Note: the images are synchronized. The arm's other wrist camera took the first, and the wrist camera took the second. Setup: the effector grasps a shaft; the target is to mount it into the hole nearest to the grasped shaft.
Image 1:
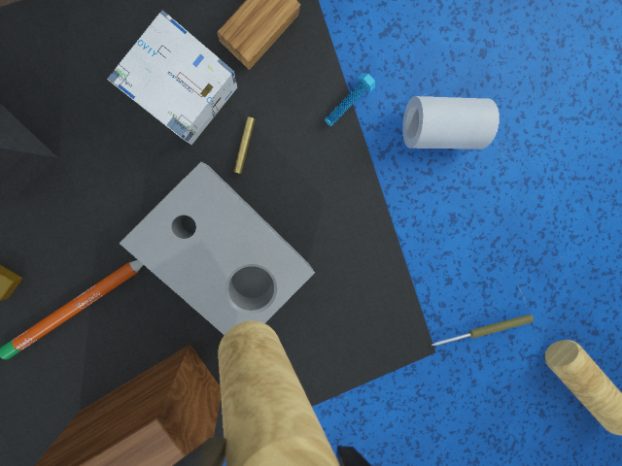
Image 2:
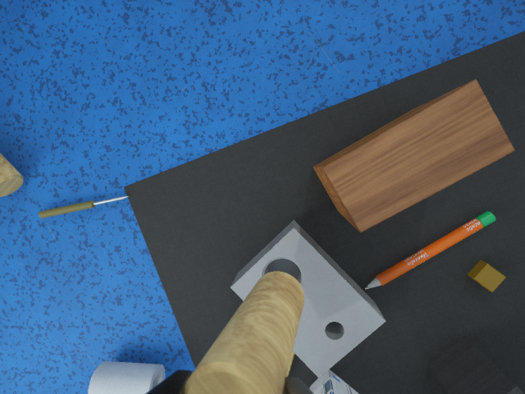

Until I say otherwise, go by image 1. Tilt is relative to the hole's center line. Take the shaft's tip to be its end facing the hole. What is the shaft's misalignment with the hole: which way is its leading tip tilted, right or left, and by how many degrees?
Left, 7.7 degrees

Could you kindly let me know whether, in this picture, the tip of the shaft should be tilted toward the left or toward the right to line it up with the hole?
The tip should be tilted toward the right.

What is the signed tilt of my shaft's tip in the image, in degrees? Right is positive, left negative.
-7.7°

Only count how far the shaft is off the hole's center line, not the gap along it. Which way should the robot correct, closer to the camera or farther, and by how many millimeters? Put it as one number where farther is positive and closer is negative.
-13.8 mm
